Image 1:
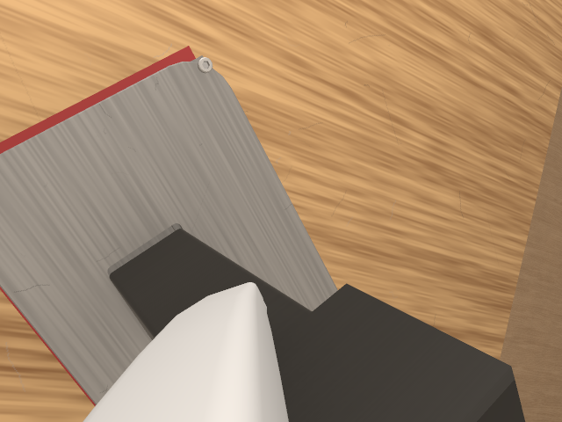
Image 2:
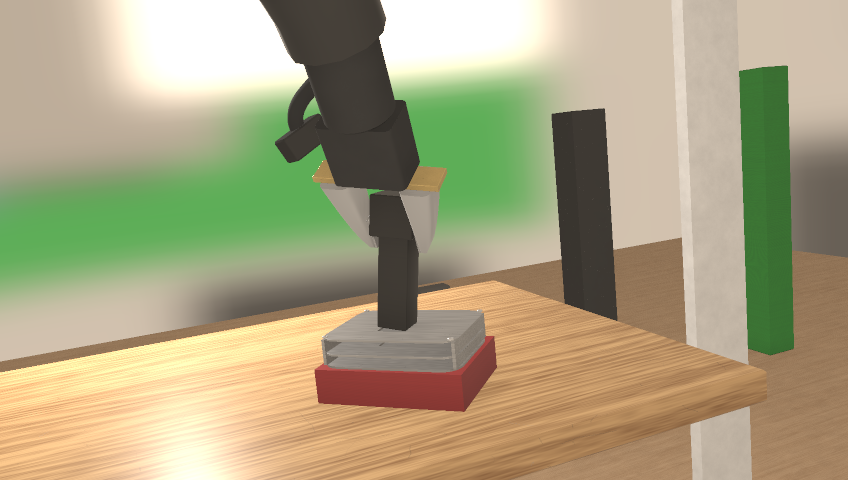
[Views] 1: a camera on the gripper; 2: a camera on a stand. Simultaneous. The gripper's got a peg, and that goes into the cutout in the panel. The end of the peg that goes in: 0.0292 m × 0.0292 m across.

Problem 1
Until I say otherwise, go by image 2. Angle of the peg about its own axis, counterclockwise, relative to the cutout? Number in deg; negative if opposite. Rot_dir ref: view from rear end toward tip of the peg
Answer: -1
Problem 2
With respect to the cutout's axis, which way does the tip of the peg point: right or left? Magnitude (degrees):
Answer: left, 7°
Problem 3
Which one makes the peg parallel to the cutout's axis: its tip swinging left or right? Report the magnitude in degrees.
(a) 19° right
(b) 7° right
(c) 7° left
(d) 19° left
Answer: b
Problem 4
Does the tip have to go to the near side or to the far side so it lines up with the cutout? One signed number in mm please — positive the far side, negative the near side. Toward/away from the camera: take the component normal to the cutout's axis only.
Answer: 1
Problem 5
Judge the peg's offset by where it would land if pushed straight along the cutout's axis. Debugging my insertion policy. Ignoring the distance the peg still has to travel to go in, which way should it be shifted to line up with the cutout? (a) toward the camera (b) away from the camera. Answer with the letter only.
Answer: b
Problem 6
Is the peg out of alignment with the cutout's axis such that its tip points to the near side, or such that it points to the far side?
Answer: far side
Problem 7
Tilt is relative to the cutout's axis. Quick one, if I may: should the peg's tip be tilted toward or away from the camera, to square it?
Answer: Toward
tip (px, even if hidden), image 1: x=165, y=282
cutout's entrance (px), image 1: x=165, y=278
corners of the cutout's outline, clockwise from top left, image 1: x=105, y=269, x=178, y=221, x=218, y=285, x=152, y=336
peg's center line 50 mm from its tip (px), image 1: x=226, y=341
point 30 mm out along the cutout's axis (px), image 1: x=191, y=297
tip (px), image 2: x=397, y=324
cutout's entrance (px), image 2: x=397, y=326
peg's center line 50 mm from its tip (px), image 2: x=398, y=273
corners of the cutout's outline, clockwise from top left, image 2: x=376, y=331, x=389, y=322, x=417, y=322, x=406, y=331
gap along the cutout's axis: 2 mm
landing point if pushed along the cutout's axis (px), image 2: x=397, y=326
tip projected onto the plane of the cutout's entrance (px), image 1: x=163, y=280
